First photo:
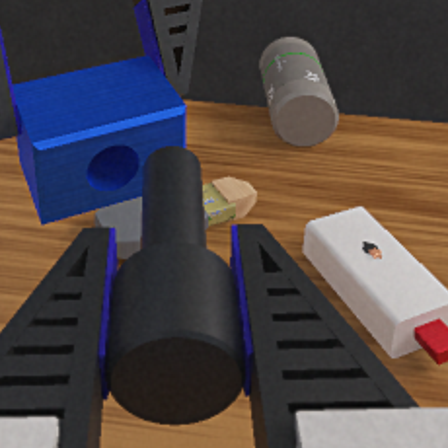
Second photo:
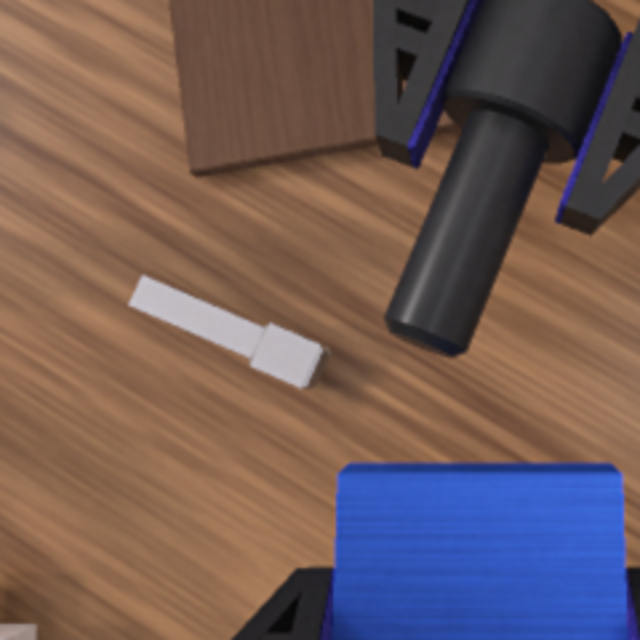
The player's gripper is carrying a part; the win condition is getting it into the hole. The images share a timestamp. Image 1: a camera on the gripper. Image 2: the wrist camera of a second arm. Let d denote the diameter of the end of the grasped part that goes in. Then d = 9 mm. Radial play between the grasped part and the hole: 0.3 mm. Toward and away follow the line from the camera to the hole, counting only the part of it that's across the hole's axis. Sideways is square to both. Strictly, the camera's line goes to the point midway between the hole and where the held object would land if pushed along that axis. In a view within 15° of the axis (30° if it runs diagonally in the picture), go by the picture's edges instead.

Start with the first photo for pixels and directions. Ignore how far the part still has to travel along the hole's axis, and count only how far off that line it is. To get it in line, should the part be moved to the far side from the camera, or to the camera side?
To the far side from the camera, 4.5 mm.
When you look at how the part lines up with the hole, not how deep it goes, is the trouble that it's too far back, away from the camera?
No
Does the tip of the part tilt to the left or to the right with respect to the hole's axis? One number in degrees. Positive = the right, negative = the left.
20
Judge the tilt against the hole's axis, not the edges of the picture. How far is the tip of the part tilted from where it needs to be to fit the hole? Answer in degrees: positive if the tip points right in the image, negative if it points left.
+20°
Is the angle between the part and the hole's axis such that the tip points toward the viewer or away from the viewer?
Away
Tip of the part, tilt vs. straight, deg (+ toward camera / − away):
-9°
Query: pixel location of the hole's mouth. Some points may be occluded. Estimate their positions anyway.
(113, 168)
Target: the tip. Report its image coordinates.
(172, 165)
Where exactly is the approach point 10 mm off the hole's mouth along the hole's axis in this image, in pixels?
(132, 206)
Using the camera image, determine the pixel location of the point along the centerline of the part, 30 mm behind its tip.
(175, 325)
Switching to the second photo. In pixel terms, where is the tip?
(421, 345)
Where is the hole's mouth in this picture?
(484, 464)
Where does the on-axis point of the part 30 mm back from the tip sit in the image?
(530, 79)
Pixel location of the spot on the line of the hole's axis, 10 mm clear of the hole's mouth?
(484, 367)
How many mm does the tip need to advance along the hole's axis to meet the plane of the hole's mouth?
11.4 mm
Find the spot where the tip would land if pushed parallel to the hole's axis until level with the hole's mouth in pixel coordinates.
(419, 463)
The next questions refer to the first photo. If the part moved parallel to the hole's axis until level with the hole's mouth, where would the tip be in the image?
(146, 124)
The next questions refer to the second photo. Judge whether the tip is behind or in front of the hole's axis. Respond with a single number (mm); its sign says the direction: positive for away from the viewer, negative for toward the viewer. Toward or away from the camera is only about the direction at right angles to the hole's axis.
-7.1
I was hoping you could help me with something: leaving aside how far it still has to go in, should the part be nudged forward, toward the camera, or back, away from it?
back
